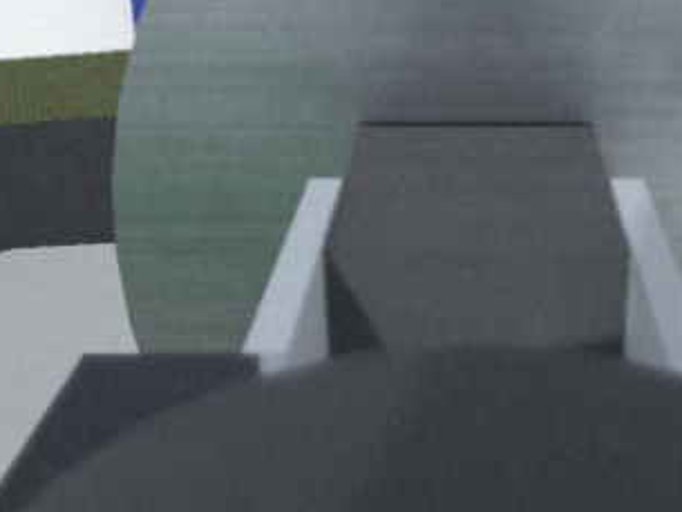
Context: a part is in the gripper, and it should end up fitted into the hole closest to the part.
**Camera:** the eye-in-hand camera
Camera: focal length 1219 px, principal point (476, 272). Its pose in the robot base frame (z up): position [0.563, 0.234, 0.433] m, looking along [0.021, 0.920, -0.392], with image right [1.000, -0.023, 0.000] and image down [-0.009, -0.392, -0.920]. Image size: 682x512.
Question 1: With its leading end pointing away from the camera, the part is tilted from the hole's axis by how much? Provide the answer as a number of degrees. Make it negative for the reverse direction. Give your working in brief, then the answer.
Leading end at (475, 176)
30 mm back along its center line: (476, 259)
If it were straight, that would be at (475, 259)
The difference has a component of 0.1 px farther from the camera
At about 7.95 px/mm, that's 0.1 / 7.95 = 0.0 mm
Its tail end leans asin(0.0 / 30) = 0° that way
So: 0
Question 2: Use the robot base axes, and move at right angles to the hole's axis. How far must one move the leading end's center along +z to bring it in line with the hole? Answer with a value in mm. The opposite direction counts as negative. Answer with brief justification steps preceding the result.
Move right ≈ 0.1 mm, along [1.00, -0.02, 0.00]
Move farther from the camera ≈ 0.2 mm, along [0.00, 0.00, -1.00]
z: 0.1 × 0.0 + 0.2 × -1.0 = -0.2 mm
So: -0.2
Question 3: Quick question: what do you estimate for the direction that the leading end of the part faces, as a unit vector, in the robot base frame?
[0.02, 1.00, 0.00]
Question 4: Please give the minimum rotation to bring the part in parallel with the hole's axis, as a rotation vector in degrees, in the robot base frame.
[0, 0, 0]
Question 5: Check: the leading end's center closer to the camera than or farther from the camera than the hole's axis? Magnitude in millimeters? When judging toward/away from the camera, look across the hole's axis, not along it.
Closer, 0.2 mm
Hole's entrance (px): (476, 174)
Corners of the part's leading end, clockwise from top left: (360, 126), (591, 126), (587, 225), (364, 225)
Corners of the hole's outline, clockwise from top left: (359, 121), (593, 121), (589, 224), (363, 224)
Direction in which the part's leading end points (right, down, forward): [0.00, -0.39, 0.92]
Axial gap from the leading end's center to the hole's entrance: 1.9 mm
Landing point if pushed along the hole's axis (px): (475, 172)
